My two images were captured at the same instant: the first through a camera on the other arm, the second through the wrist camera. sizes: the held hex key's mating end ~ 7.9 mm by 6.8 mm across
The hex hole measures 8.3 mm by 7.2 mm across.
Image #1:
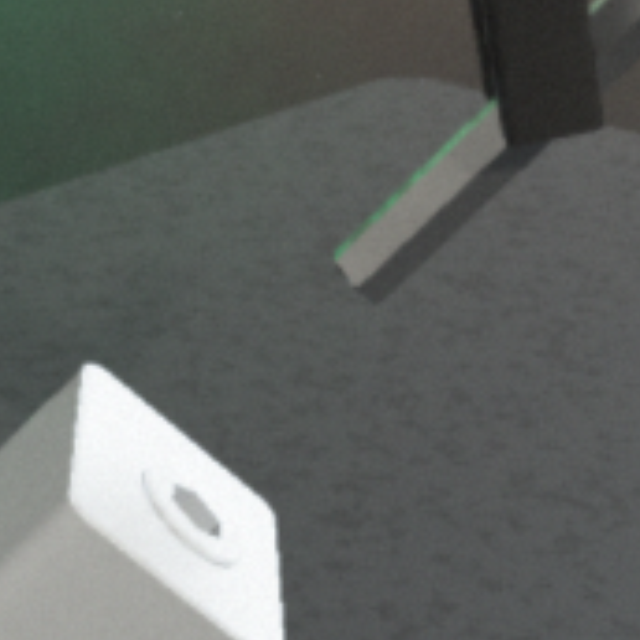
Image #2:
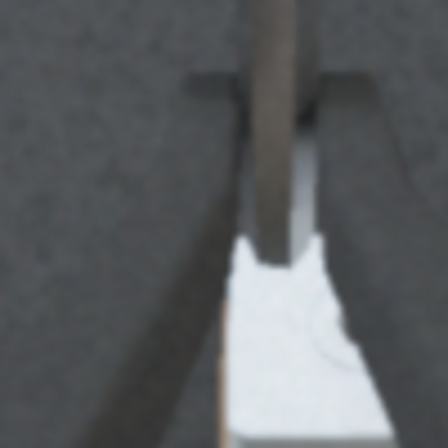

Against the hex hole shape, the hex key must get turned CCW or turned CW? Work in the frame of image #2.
CCW
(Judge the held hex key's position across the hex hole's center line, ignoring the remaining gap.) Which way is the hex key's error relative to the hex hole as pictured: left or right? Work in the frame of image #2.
Left
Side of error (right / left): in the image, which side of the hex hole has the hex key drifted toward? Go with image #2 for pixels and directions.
Left
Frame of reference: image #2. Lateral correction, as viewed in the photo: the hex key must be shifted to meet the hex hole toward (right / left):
Right
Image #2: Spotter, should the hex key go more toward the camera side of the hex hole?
No
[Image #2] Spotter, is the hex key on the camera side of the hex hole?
Yes
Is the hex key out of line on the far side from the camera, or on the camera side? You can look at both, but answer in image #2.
On the camera side, 3 mm.
